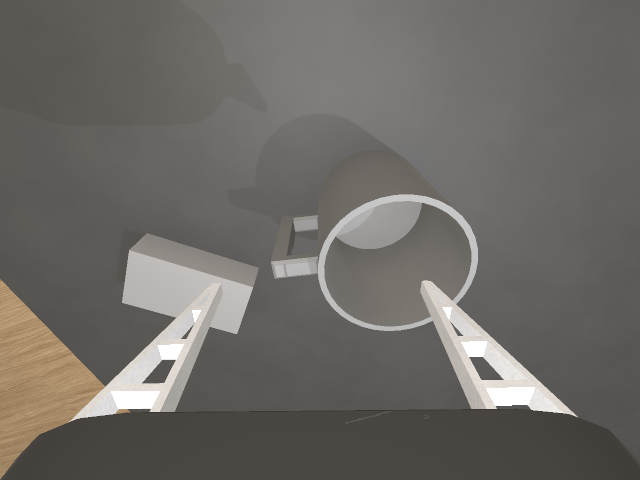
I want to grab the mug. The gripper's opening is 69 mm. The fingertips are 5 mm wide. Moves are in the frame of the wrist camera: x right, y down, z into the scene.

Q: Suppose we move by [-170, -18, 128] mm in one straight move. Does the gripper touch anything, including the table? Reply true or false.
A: false
